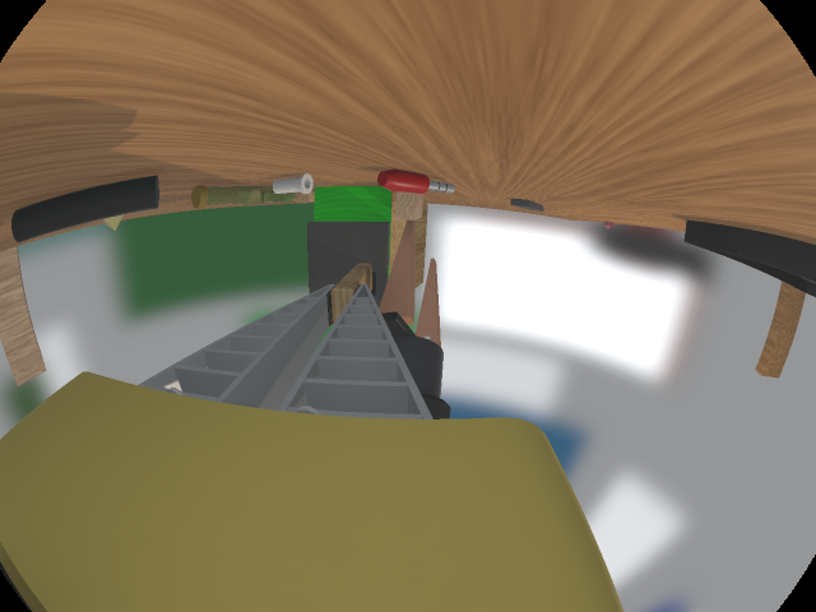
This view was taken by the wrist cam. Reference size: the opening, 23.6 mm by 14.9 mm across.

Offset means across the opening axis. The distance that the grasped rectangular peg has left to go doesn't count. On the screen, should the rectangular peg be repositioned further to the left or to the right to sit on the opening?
It should be repositioned further to the left.
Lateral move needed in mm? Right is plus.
-2.7 mm
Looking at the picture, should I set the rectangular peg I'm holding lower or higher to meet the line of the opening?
lower
